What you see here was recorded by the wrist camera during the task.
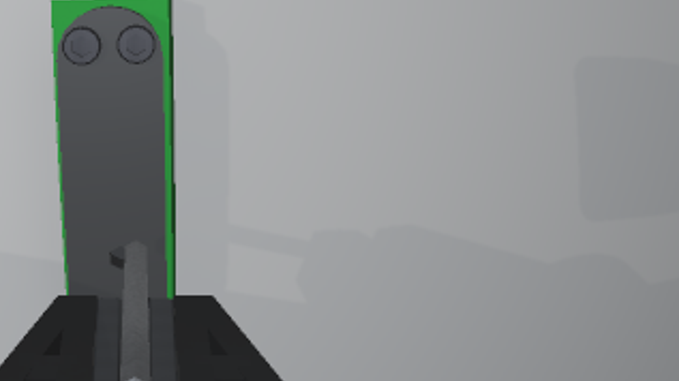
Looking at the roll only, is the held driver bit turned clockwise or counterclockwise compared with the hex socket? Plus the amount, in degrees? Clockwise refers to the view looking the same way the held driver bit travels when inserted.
Clockwise, 1°
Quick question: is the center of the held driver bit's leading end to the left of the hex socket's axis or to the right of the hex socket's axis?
Right
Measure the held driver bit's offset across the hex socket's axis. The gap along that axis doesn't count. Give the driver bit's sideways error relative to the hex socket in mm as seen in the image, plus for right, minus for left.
+2.2 mm
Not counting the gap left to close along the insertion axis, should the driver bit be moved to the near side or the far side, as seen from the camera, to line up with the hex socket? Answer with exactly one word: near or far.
far
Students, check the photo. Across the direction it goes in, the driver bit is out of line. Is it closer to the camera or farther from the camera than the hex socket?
Closer
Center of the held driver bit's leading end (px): [135, 251]
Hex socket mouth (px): [120, 257]
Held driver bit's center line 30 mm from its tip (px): [135, 349]
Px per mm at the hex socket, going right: 6.3
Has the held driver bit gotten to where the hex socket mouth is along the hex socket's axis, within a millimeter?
No
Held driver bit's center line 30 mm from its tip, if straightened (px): [135, 349]
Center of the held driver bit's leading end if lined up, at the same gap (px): [120, 273]
